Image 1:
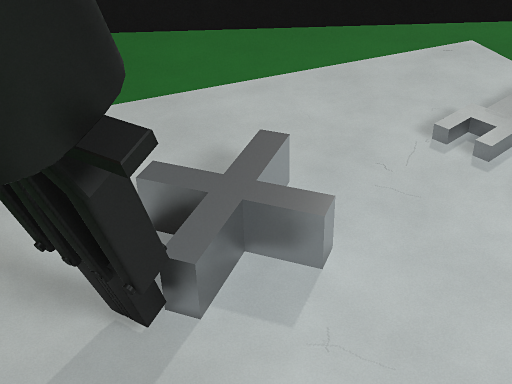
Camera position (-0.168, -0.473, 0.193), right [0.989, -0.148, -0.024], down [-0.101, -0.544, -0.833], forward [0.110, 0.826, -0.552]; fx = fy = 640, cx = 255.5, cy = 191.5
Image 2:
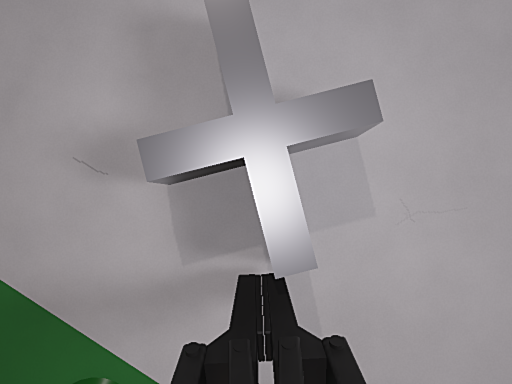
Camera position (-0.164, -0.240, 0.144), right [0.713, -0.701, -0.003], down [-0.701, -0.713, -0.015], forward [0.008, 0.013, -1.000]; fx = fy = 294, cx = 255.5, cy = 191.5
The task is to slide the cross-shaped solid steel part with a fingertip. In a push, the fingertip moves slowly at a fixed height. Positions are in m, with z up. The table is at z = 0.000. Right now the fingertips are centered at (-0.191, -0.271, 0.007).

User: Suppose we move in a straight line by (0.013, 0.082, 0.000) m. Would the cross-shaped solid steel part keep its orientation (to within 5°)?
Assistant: No.

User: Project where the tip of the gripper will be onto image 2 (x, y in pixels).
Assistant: (157, 139)

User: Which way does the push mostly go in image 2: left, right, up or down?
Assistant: up

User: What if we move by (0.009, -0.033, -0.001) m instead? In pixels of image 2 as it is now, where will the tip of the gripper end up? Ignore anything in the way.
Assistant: (326, 323)

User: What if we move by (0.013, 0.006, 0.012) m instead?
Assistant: (274, 262)

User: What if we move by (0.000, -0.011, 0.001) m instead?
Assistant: (278, 304)
